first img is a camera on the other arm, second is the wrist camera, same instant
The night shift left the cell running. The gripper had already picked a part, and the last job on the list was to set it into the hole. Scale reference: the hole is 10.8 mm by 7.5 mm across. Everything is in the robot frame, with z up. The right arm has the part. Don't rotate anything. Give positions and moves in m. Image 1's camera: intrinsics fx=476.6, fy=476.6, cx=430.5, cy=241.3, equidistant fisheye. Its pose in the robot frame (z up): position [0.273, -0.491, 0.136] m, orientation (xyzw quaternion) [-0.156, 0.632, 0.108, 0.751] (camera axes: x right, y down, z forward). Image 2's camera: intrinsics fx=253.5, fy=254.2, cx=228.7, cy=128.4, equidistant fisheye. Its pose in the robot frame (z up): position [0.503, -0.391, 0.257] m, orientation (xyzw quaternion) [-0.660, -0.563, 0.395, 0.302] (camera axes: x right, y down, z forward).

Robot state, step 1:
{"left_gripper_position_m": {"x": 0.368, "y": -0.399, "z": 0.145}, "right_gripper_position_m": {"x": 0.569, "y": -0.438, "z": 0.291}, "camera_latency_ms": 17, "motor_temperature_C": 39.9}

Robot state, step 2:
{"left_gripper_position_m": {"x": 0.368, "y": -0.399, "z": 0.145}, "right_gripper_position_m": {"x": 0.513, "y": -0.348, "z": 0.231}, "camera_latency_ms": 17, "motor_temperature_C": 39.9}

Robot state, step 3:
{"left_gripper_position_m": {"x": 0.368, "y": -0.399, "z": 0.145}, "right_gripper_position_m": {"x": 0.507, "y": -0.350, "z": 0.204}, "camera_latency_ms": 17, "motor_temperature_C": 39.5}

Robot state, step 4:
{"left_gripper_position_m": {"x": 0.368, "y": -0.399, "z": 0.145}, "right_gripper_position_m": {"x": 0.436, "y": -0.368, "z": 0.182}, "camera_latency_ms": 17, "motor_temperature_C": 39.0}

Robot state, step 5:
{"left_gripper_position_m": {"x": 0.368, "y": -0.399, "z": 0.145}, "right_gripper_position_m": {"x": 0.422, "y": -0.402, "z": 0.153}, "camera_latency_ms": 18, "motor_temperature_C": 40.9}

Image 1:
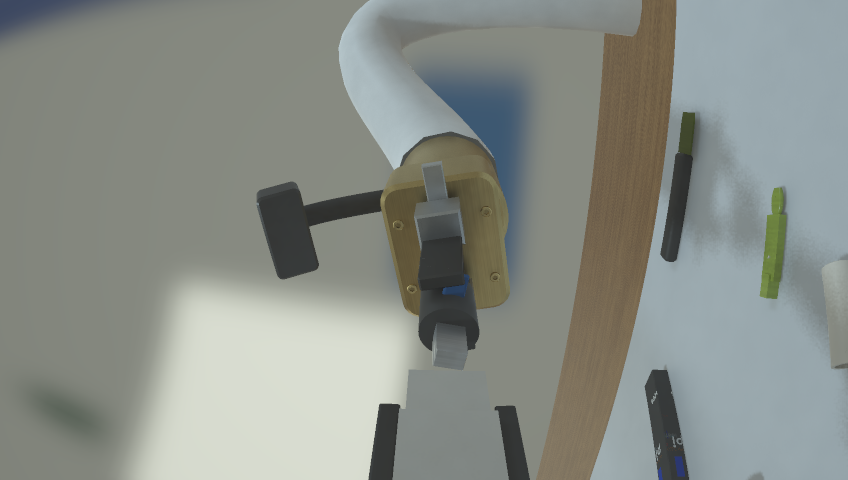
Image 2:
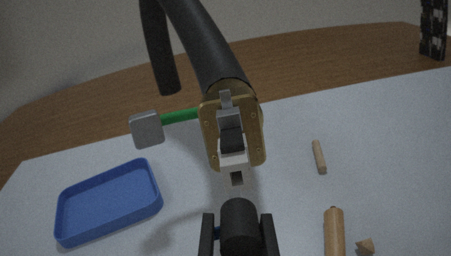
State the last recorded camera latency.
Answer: 18 ms
